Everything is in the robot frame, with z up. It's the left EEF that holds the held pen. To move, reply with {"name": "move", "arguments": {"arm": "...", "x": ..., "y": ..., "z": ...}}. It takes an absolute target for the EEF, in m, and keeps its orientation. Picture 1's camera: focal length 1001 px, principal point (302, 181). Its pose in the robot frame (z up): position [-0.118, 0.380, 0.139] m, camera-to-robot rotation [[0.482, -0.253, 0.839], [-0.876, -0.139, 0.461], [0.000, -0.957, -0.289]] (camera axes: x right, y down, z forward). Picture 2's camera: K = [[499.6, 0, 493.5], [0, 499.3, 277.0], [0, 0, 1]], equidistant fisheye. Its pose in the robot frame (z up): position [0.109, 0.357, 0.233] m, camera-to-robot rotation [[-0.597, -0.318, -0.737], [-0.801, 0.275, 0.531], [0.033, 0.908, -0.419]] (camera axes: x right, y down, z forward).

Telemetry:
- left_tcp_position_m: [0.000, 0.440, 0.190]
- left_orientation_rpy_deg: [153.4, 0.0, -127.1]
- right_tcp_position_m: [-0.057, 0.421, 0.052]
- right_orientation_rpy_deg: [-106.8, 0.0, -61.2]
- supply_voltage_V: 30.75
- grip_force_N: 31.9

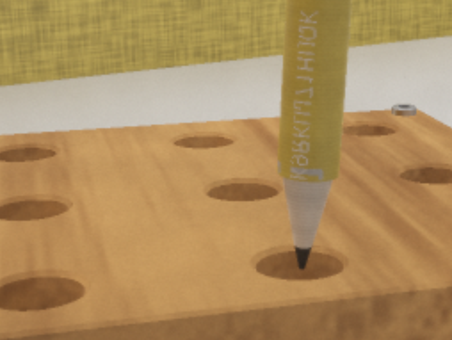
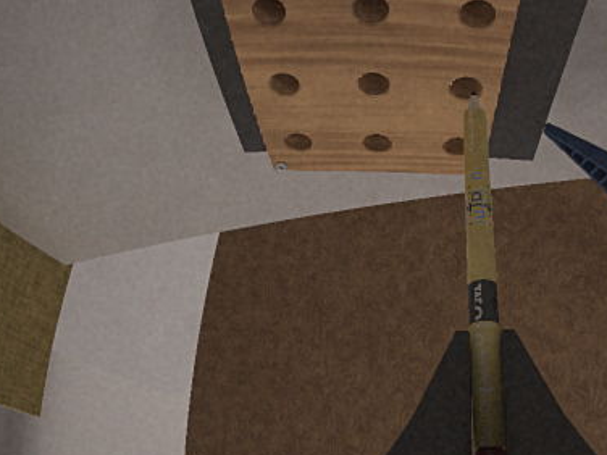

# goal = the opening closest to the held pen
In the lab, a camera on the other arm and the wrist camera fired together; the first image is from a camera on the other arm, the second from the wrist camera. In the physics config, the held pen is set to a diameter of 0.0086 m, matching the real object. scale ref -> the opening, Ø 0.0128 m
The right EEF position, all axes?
[-0.057, 0.421, 0.052]
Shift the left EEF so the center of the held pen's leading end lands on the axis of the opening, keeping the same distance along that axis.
{"name": "move", "arguments": {"arm": "left", "x": 0.003, "y": 0.442, "z": 0.190}}
